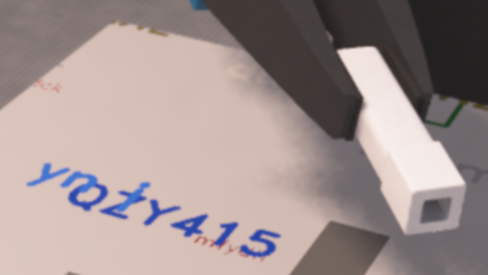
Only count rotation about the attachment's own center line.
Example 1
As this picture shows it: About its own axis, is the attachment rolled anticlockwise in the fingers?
yes
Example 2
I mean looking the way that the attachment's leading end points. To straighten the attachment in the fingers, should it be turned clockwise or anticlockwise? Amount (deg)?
anticlockwise, 6°
